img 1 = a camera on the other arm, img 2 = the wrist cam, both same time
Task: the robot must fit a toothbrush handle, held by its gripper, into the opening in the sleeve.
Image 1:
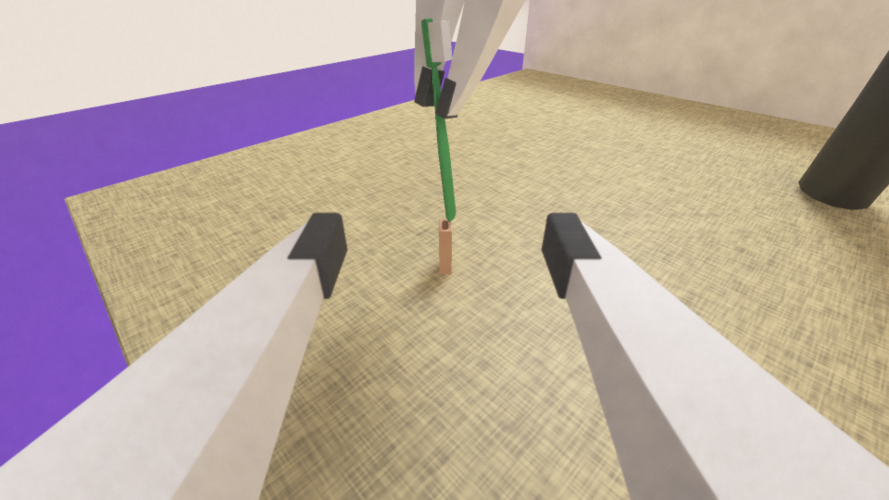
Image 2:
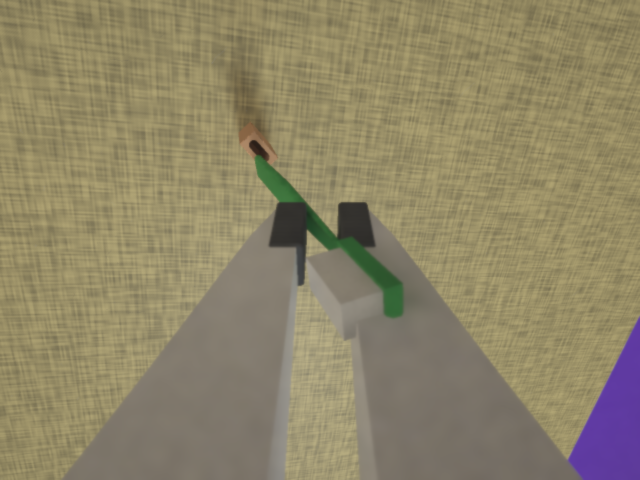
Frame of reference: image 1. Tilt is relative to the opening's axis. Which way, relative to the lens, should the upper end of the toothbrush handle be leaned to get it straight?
Toward the lens
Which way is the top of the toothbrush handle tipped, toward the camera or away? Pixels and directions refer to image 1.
away
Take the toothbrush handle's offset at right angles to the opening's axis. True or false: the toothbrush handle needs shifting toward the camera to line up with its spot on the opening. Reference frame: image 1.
True
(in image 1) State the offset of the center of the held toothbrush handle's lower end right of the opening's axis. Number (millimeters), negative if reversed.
+5
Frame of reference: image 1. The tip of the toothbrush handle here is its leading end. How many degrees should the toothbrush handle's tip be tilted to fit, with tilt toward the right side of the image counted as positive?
-6°
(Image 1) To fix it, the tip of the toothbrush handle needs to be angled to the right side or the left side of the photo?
It needs to be angled to the left side.
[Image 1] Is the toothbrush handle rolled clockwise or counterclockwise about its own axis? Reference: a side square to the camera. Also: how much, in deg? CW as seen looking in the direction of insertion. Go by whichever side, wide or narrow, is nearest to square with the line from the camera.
Unclear from this view: probably between 51 deg clockwise and 22 deg clockwise. I'd look again from closer, or from another side.
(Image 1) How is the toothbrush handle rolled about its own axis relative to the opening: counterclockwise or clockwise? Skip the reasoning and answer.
Clockwise
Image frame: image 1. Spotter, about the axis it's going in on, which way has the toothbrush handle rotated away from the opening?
Clockwise
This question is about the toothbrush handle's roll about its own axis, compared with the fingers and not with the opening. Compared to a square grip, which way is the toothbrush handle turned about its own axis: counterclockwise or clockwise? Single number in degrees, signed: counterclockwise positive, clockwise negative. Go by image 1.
+7
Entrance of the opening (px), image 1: (445, 225)
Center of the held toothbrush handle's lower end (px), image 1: (451, 219)
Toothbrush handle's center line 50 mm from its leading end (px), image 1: (444, 156)
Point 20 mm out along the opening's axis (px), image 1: (444, 202)
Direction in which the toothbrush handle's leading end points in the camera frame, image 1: [0.11, 0.85, 0.52]
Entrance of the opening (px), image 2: (259, 151)
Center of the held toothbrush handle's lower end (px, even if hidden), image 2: (257, 164)
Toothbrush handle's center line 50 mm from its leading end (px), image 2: (284, 192)
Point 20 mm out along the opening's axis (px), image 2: (262, 159)
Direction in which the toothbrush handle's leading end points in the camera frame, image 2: [-0.35, -0.38, 0.85]
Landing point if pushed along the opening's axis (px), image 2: (257, 164)
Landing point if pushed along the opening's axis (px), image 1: (451, 221)
